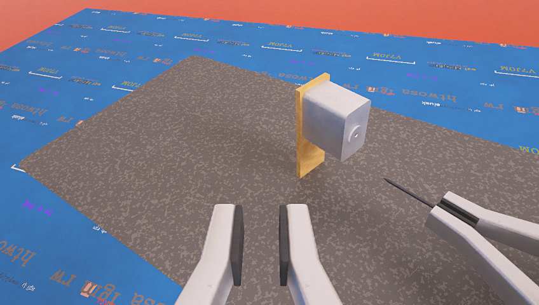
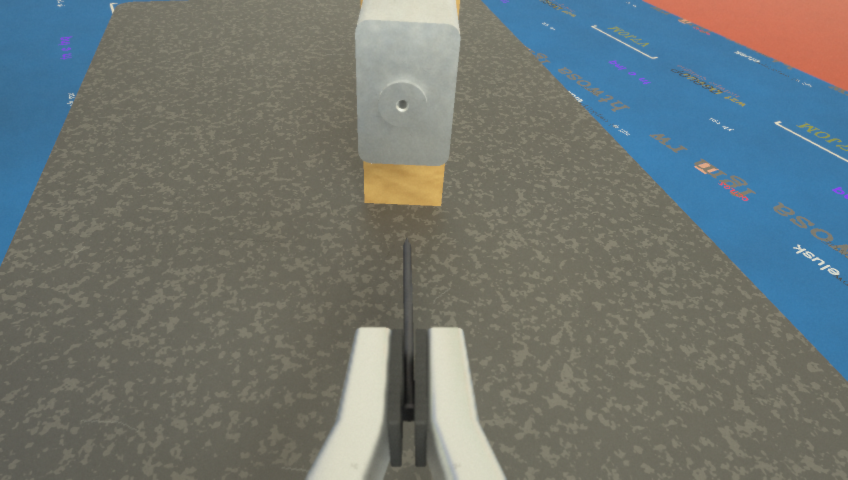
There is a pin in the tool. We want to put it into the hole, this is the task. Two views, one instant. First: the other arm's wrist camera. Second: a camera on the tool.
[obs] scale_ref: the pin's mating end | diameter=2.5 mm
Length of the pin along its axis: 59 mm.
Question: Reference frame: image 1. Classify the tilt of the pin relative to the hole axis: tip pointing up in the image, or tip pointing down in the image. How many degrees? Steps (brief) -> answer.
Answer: Tip at [383, 177]
30 mm back along its center line: [420, 199]
If it were straight, that would be at [419, 200]
The difference has a component of 1.0 px up in the image
At about 1.41 px/mm, that's 1.0 / 1.41 = 0.7 mm
Its back end leans asin(0.7 / 30) = 1° that way, so its tip points down in the image
Answer: 1° down
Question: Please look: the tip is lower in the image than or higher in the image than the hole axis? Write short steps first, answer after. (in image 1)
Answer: Tip at [383, 177], hole at [356, 134]
Gap along the axis ≈ 27.4 mm
Pushed straight in, it lands at [354, 160]
Its miss has a component of 22.7 px down in the image
Scale that way ≈ 1.3 px/mm
Offset = 22.7 / 1.3 = 17.5 mm
Answer: lower
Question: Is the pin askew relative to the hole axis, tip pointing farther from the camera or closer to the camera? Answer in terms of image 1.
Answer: closer
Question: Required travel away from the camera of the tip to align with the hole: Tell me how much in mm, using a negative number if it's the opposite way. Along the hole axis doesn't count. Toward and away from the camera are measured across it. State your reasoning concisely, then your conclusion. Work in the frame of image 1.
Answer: Image 1: tip at [383, 177], hole at [356, 134]
Image 2: tip at [406, 238], hole at [402, 105]
Let g be the gap along the axis, d the offset away from image 1's camera, and s the offset downward in image 1
s ≈ 17.5 mm
In image 1 it looks 34.1 mm out along the axis: 0.91 g + 0.41 d - 0.02 s = 34.1
In image 2 it looks 3.7 mm across the axis (right is positive): 0.7 d - 0.71 s = 3.7
Solving: g = 27.5 mm, d = 23.0 mm
Answer: -23.0
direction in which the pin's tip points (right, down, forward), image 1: [-0.69, -0.47, 0.55]
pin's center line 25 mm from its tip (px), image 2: [407, 300]
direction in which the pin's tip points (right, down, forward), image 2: [-0.03, -0.66, 0.75]
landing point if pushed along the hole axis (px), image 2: [408, 184]
